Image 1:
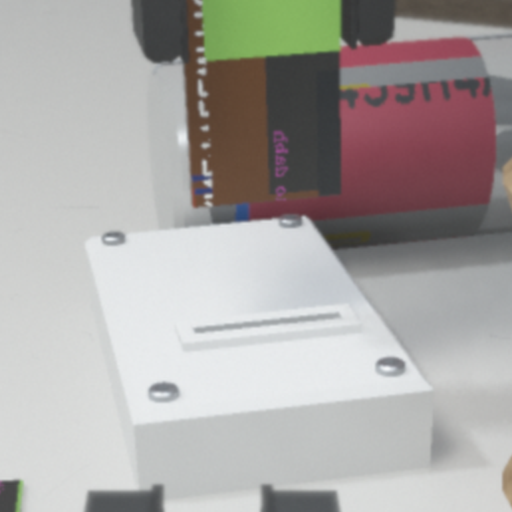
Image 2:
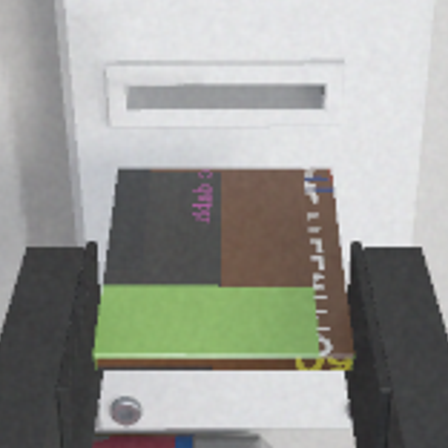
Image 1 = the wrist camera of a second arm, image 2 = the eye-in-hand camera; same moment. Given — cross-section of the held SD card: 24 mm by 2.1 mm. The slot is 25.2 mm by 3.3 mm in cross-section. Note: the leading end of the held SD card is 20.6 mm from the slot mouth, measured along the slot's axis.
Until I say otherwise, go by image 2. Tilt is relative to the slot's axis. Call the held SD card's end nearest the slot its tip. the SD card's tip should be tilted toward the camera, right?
no
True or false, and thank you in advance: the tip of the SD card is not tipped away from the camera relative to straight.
True
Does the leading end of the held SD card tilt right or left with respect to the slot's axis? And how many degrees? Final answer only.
0 deg
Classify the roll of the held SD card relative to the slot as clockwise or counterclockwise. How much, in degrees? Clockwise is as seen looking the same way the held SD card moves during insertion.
0 deg
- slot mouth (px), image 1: (268, 321)
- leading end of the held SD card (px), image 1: (266, 200)
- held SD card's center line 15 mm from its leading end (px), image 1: (263, 102)
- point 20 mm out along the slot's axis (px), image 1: (266, 203)
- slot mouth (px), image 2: (224, 98)
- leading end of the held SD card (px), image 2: (224, 174)
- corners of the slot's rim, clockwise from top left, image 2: (124, 87), (324, 85), (323, 109), (126, 111)
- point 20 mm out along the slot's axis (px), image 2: (224, 173)
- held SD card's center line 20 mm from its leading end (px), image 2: (224, 283)
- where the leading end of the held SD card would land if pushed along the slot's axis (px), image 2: (224, 97)
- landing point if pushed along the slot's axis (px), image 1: (268, 321)
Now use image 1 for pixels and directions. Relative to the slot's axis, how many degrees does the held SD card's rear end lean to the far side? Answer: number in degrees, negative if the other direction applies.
5
